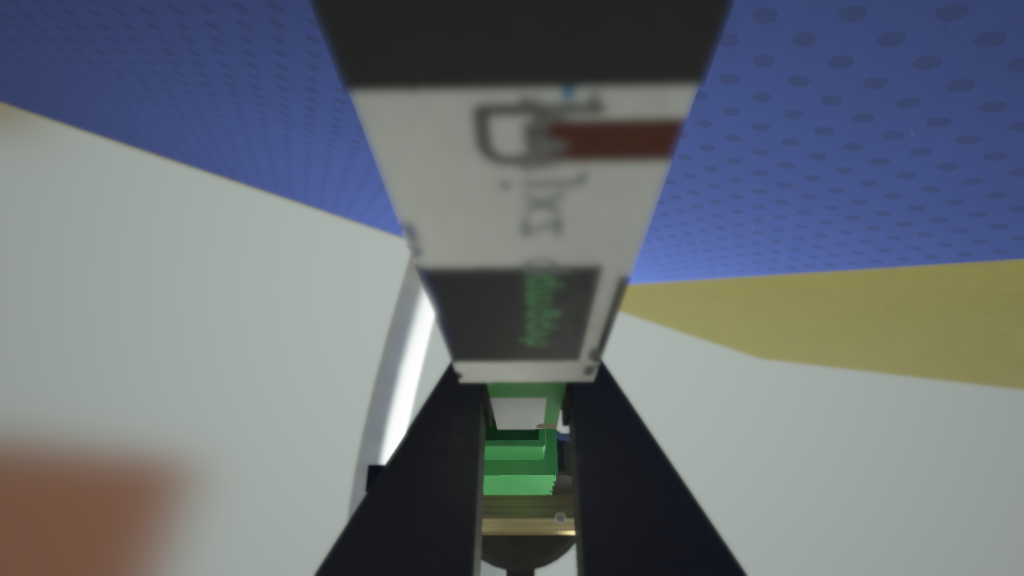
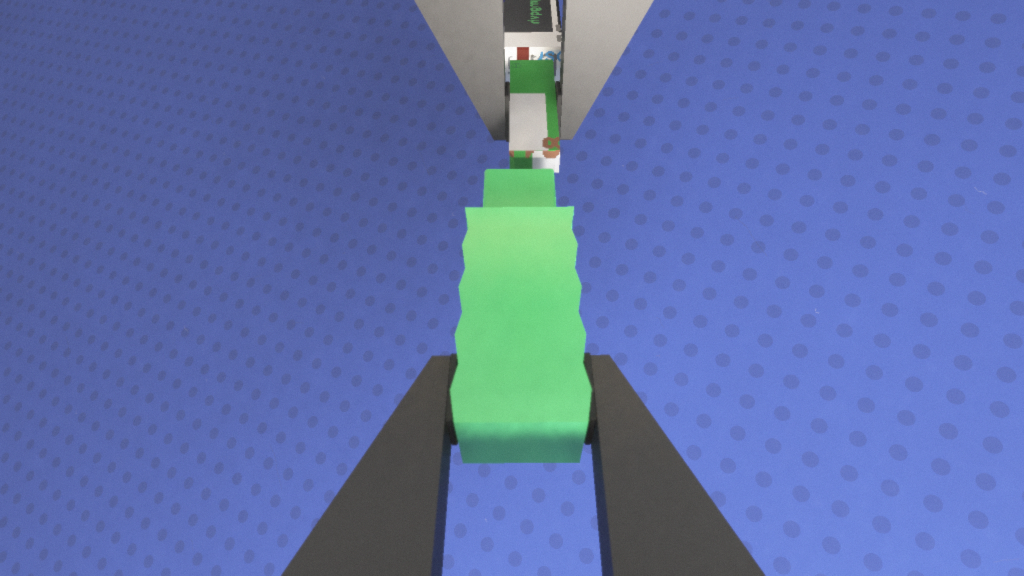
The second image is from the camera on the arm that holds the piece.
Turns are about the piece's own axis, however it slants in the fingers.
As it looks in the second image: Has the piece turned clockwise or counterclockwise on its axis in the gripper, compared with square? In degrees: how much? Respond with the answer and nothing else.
0°
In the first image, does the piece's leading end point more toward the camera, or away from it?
Toward
